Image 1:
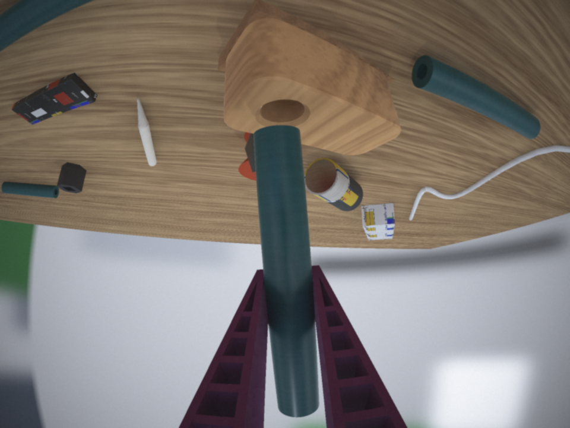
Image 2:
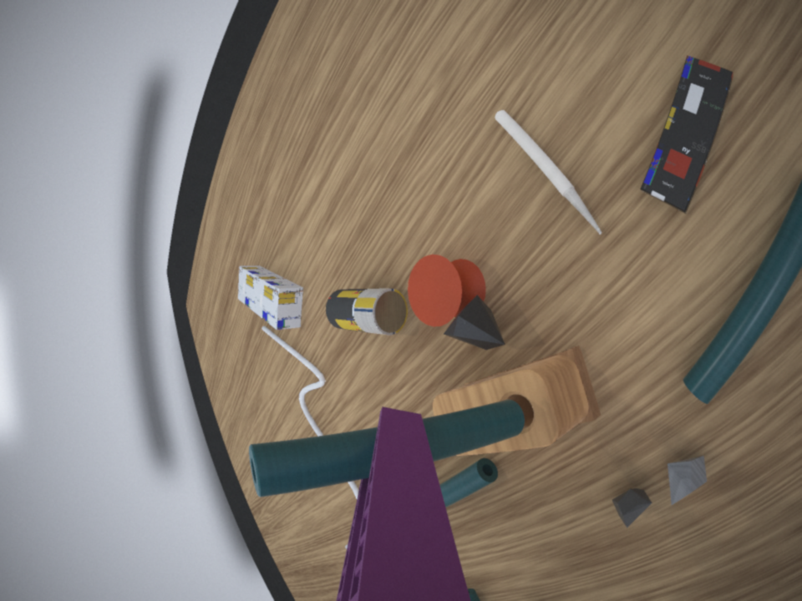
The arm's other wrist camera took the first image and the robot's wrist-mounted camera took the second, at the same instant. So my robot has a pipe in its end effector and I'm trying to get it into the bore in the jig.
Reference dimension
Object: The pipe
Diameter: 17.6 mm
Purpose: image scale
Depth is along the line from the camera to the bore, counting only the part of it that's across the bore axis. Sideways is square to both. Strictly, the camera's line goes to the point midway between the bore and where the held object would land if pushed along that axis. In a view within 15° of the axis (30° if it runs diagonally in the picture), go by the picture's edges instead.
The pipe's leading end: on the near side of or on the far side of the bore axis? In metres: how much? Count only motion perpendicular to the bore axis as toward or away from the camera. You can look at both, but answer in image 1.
0.0020 m to the near side
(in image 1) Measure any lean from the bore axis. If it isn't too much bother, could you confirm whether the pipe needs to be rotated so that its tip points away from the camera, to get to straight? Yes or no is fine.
Yes
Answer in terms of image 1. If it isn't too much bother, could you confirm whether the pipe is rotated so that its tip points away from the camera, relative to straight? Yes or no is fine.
No
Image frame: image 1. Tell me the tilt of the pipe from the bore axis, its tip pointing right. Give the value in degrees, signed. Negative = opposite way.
-0.2
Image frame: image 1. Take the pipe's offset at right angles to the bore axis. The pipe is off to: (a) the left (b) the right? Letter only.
a
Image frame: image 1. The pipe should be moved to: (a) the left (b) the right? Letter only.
b
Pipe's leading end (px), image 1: (276,133)
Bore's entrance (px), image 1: (282,115)
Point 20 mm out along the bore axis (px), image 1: (286,161)
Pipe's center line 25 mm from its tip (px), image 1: (281,199)
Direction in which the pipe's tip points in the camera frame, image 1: [-0.08, -1.00, 0.04]
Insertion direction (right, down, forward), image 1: [-0.07, -0.98, 0.20]
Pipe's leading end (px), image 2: (510,418)
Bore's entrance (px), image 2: (516,413)
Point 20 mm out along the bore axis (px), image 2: (490,426)
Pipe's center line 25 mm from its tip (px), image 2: (468,429)
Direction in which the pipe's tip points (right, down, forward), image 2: [0.87, -0.01, 0.50]
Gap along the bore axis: 0.0092 m
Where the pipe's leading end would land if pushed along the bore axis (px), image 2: (521,411)
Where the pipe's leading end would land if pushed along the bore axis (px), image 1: (275,113)
